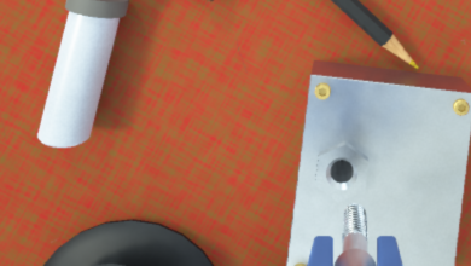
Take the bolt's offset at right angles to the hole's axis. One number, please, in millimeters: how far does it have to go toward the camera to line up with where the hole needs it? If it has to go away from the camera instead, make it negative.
+5 mm
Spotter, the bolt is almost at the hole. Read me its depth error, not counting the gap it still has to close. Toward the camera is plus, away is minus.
-5 mm
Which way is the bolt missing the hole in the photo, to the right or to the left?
It's missing it to the right.
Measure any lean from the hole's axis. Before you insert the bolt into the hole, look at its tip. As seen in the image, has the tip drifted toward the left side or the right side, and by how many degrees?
The right side, 2 degrees
